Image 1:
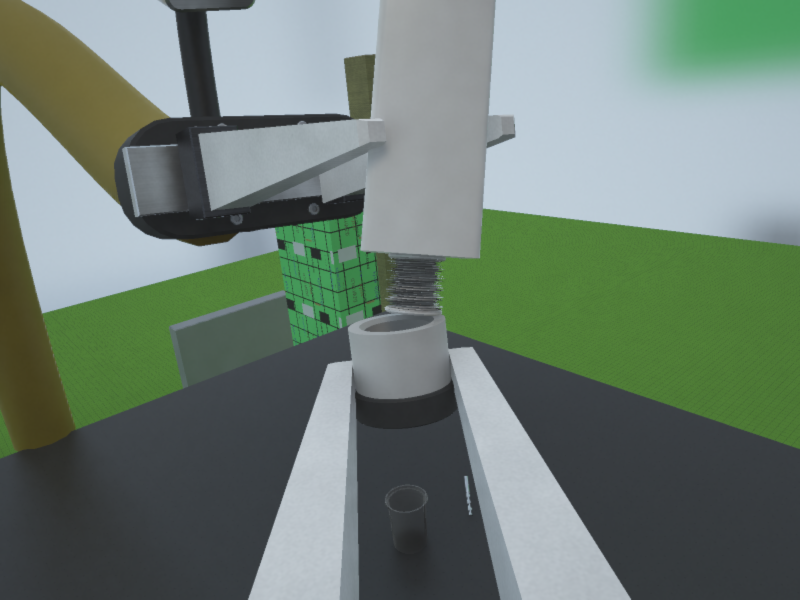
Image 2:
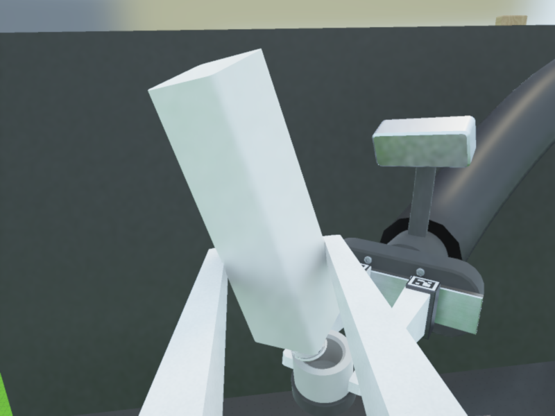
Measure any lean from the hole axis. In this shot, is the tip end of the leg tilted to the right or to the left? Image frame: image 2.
It's tilted to the right.
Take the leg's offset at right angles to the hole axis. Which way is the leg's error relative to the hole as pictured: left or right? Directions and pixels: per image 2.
Left
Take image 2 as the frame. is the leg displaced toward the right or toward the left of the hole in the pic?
toward the left
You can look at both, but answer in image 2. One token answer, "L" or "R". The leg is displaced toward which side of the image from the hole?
L
